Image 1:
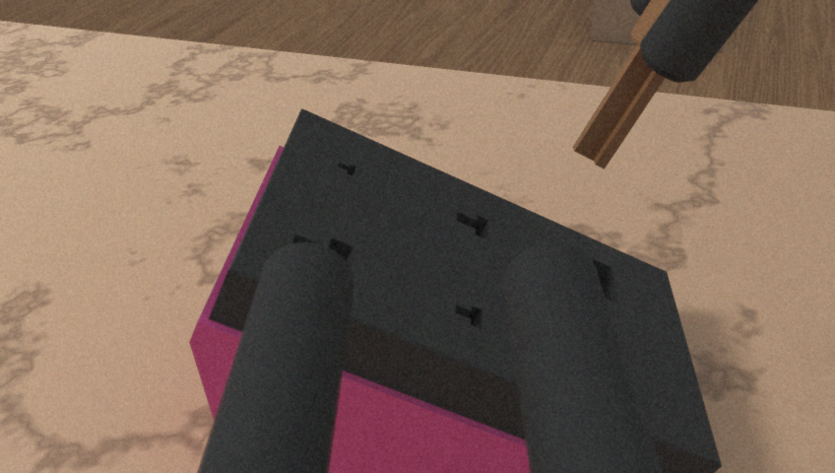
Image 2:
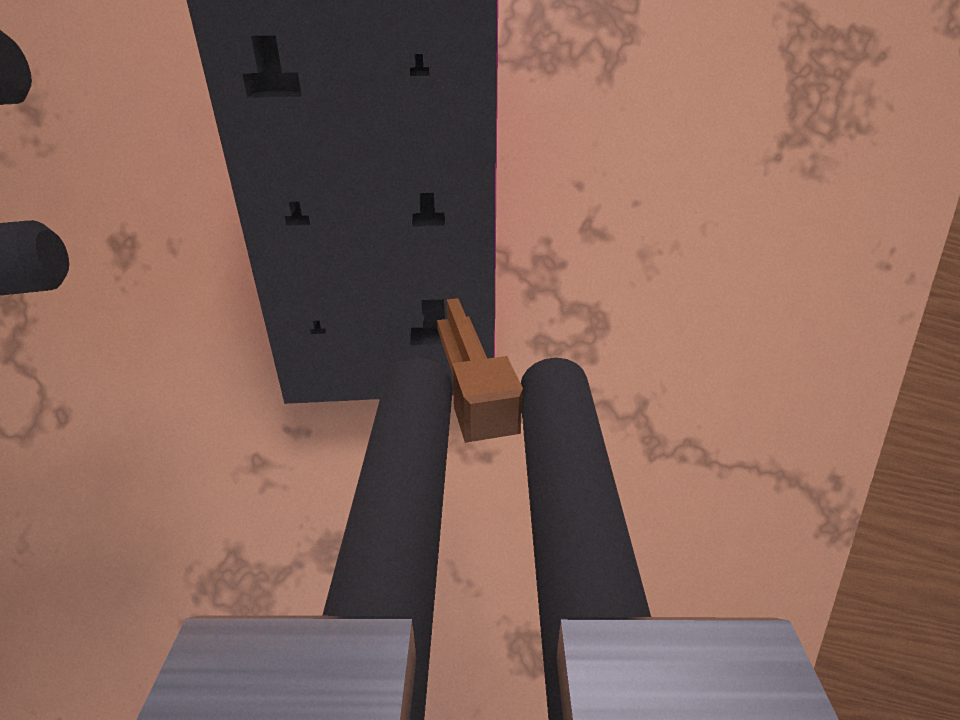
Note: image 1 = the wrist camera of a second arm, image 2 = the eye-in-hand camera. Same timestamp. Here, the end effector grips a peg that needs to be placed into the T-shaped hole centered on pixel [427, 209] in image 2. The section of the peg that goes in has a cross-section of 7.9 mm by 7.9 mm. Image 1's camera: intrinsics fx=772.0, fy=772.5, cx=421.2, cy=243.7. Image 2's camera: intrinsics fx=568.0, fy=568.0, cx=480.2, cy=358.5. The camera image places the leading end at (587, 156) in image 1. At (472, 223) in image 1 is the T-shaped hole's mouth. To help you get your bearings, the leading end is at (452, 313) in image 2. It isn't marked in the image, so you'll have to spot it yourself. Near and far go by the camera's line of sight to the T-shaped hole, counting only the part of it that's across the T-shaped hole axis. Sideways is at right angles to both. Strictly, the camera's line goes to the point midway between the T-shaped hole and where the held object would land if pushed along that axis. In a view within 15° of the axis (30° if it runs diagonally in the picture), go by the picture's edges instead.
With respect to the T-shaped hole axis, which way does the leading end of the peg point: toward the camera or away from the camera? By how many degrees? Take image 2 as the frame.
toward, 1°
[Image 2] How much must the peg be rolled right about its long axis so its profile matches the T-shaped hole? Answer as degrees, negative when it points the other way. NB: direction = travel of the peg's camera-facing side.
0
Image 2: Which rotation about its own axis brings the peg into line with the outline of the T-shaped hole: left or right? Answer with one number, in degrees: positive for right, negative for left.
0
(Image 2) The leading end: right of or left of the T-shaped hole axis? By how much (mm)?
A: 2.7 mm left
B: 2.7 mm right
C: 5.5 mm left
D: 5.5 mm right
D
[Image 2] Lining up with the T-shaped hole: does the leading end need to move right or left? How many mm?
left, 5.5 mm
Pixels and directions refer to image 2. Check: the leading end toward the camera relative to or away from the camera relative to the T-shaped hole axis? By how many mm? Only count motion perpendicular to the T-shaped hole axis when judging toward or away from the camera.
away, 16.8 mm
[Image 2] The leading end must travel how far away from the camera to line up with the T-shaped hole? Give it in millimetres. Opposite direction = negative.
-16.8
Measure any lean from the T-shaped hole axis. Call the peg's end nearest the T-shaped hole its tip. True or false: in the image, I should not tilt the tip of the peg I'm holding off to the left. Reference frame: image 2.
True
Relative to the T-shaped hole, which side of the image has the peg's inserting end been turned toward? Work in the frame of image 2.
Left
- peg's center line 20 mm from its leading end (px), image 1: (634, 83)
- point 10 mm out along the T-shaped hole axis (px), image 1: (491, 193)
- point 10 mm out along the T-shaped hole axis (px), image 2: (427, 222)
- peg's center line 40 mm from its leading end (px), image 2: (493, 417)
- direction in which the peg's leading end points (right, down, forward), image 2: [-0.23, -0.55, 0.80]
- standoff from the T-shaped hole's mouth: 27.2 mm
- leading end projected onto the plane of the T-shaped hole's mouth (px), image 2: (449, 267)
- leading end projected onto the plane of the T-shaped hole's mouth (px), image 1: (530, 236)
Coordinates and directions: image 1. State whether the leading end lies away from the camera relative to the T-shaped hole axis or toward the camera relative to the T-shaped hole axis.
away
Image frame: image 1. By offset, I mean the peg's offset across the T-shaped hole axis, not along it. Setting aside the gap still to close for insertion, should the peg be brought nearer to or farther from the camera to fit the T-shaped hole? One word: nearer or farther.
nearer
